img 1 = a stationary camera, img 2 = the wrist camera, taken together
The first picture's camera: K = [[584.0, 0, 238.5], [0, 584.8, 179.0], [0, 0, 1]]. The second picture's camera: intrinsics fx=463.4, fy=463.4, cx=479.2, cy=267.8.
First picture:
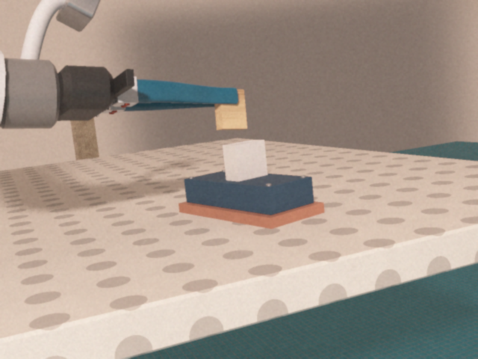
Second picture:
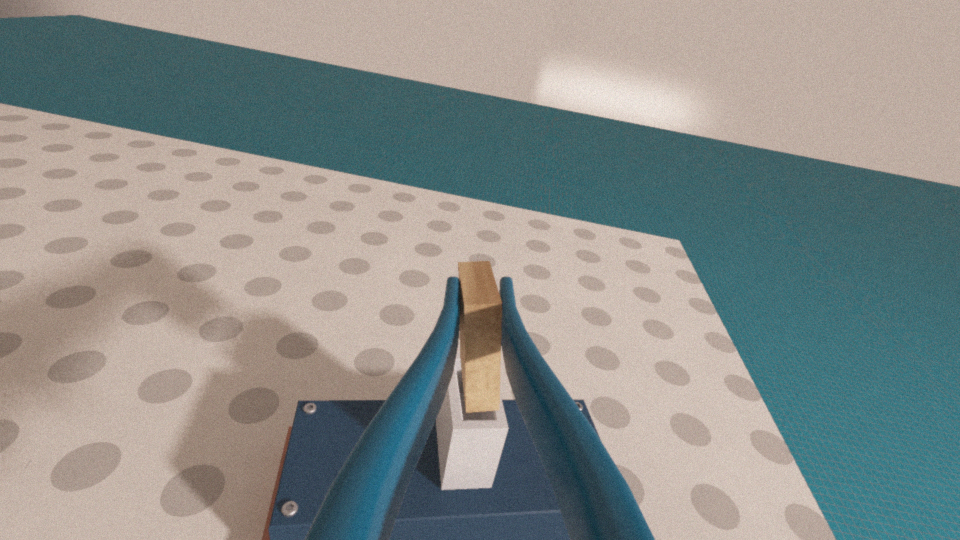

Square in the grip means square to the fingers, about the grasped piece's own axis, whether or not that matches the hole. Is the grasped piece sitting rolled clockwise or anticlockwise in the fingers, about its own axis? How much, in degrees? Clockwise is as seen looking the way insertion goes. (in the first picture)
6° anticlockwise
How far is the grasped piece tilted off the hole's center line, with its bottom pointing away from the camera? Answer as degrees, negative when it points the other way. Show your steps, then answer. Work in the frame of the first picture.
If it were straight, the grasped piece would be seen about 86° from end-on
It's seen about 97° from end-on
Its top leans 97 - 86 = 11° further from the camera, so its bottom points nearer to the camera
Answer: -11
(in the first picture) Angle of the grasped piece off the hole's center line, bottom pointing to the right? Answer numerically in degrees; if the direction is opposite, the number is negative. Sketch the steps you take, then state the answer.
Bottom at (232, 129)
20 mm back along its center line: (230, 108)
If it were straight, that would be at (229, 107)
The difference has a component of 0.4 px to the right
At about 1.08 px/mm, that's 0.4 / 1.08 = 0.4 mm
Its top leans asin(0.4 / 20) = 1° that way, so its bottom points to the left
Answer: -1
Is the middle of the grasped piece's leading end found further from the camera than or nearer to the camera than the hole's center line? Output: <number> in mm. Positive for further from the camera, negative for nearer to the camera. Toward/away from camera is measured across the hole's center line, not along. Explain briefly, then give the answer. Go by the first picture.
The first picture: bottom at (232, 129), hole at (243, 142)
The second picture: bottom at (478, 381), hole at (473, 387)
Let g be the gap along the axis, d the offset away from the first picture's camera, and s the offset to the right in the first picture
s ≈ -9.4 mm
In the first picture it looks 13.1 mm out along the axis: 1.0 g + 0.09 d = 13.1
In the second picture it looks 1.0 mm across the axis (right is positive): -0.93 d + 0.38 s = 1.0
Solving: g = 13.5 mm, d = -4.9 mm
Answer: -4.9
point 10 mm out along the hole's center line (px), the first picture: (242, 131)
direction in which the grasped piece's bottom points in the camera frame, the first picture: [0.08, 1.00, -0.04]
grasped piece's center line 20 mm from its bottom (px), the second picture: (478, 329)
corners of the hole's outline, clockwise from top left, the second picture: (454, 359), (482, 359), (495, 419), (463, 419)
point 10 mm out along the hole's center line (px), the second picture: (478, 367)
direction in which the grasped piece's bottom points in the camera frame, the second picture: [0.00, 0.90, 0.43]
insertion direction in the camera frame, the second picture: [-0.16, 0.84, 0.52]
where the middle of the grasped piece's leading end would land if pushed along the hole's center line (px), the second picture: (472, 410)
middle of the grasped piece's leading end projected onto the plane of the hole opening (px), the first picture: (233, 144)
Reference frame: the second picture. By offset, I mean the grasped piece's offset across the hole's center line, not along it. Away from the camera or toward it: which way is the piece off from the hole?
toward
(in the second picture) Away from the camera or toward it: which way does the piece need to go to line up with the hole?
away
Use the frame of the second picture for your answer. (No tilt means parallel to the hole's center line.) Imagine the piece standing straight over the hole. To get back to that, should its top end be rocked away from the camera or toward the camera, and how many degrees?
Toward the camera, 5 degrees.
